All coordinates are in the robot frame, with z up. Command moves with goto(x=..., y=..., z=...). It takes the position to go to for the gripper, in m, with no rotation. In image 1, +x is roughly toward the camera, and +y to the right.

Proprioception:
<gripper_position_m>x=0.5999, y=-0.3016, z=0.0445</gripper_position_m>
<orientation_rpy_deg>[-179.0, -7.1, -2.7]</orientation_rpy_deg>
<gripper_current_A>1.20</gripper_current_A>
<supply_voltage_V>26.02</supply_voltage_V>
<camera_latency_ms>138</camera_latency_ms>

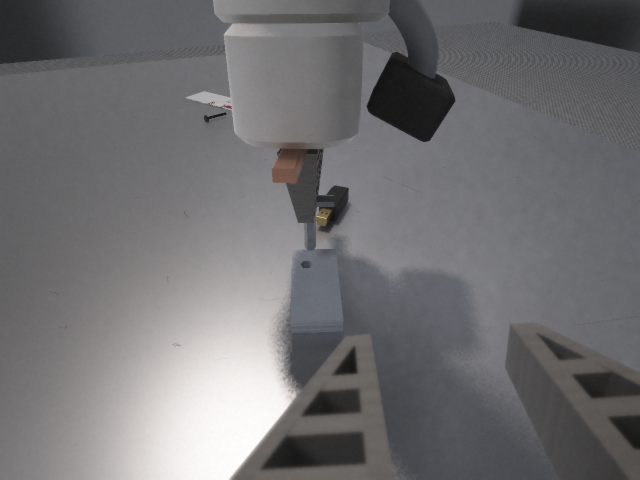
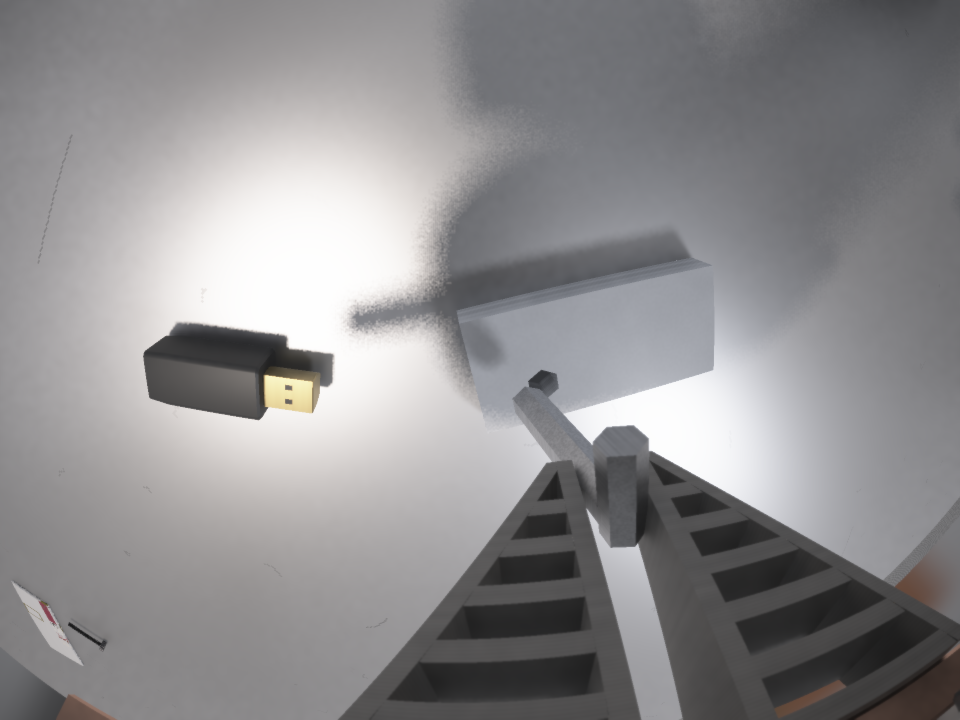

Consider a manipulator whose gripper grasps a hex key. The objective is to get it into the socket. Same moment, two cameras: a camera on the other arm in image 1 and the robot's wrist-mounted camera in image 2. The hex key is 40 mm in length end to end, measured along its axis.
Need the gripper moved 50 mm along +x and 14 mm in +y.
goto(x=0.6499, y=-0.2876, z=0.0445)
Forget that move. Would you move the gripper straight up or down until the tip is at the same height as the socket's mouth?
goto(x=0.5999, y=-0.3016, z=0.0356)
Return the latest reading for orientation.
[-179.0, -7.1, -2.7]
